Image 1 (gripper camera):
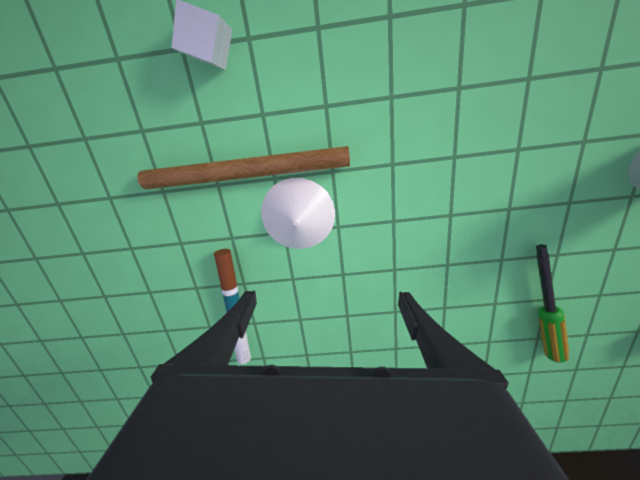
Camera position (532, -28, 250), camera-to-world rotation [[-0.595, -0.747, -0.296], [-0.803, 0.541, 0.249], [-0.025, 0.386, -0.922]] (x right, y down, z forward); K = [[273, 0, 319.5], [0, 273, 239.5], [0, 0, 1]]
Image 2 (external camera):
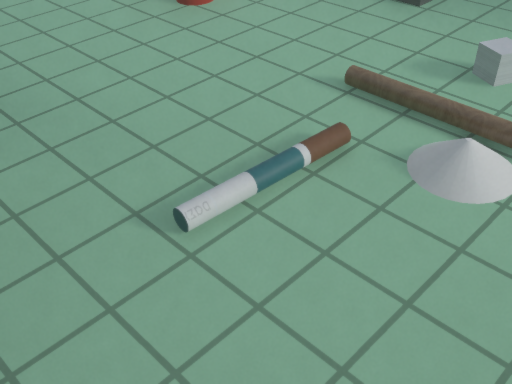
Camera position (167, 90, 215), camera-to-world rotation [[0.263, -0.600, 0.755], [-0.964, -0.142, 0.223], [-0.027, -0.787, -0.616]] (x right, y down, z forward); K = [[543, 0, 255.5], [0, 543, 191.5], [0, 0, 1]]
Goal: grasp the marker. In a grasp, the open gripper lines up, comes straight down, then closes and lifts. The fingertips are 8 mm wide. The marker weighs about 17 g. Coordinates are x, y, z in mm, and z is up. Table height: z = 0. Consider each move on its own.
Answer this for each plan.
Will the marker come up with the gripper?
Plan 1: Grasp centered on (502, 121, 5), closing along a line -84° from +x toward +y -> No.
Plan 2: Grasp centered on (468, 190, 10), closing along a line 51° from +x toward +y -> No.
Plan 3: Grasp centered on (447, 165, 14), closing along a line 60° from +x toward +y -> No.
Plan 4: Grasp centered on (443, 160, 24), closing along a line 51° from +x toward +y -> No.
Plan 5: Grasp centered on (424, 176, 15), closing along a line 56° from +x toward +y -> No.
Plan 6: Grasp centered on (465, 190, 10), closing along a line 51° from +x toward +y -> No.
